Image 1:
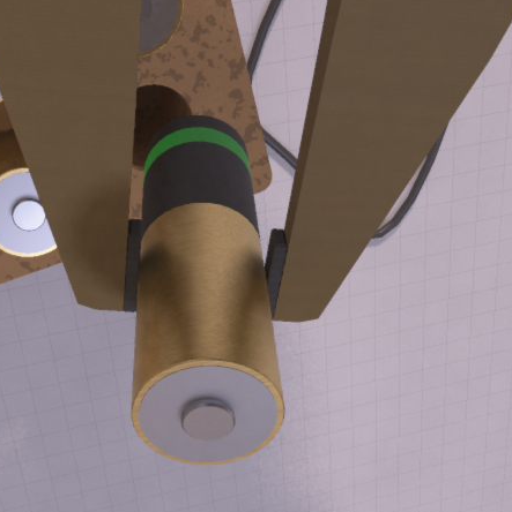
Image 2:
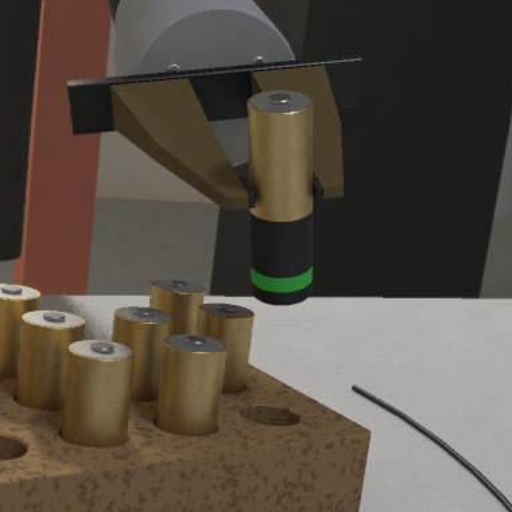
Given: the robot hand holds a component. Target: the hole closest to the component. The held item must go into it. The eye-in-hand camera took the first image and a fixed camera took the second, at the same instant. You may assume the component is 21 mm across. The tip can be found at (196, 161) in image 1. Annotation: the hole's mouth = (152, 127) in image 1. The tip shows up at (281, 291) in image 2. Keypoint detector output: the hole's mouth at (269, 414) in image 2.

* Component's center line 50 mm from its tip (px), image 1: (203, 321)
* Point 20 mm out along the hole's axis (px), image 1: (169, 150)
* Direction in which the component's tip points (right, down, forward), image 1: [0.00, -0.61, 0.80]
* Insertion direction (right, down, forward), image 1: [-0.22, -0.41, 0.88]
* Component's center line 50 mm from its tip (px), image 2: (280, 158)
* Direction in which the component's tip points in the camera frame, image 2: [0.00, 0.85, 0.53]
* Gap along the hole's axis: 44.1 mm
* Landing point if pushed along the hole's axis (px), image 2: (266, 410)
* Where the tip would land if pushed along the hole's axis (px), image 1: (153, 109)
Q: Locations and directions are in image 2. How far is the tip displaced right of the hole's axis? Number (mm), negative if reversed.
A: -1.5
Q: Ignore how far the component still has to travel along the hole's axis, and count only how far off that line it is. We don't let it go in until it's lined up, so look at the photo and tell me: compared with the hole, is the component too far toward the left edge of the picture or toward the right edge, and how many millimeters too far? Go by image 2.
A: Toward the left edge, 1.5 mm
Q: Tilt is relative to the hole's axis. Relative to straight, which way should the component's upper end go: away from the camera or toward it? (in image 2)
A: Its upper end should go away from the camera.
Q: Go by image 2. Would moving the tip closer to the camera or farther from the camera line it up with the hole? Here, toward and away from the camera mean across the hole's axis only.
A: Closer
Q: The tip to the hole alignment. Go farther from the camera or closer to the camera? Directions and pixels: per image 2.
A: Closer
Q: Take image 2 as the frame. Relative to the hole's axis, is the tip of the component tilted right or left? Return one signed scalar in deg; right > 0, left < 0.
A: 7
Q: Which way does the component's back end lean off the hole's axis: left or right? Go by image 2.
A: Left
